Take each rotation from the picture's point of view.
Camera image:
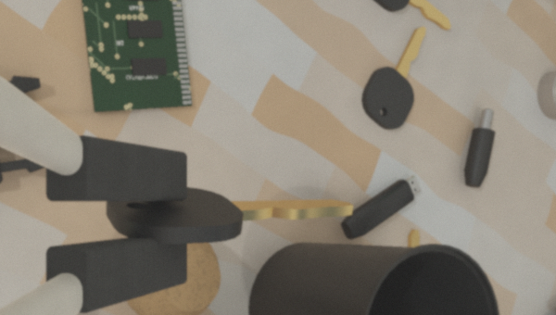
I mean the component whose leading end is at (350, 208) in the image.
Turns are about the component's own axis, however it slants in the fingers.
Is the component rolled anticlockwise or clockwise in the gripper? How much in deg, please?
Clockwise, 18°

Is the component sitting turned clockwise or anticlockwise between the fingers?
Clockwise
